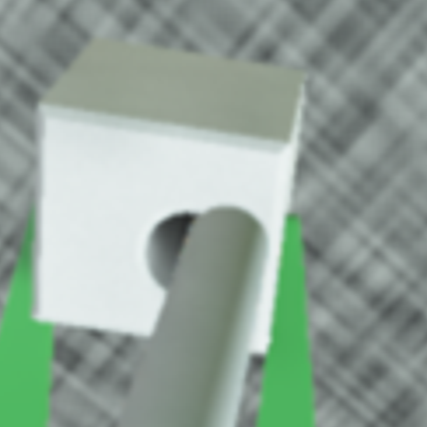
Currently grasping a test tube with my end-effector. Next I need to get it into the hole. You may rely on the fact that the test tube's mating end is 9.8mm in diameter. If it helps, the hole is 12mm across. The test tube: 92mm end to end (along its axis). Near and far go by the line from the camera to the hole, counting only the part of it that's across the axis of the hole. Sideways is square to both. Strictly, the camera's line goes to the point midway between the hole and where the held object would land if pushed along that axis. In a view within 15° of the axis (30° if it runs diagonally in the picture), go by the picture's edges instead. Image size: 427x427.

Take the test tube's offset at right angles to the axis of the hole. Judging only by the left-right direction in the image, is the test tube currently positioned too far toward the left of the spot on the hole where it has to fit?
No
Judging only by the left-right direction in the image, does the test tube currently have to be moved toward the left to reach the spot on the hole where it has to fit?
Yes
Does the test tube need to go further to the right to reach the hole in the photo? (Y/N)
N
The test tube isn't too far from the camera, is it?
No, it isn't.
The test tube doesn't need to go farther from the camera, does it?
Yes, it does.
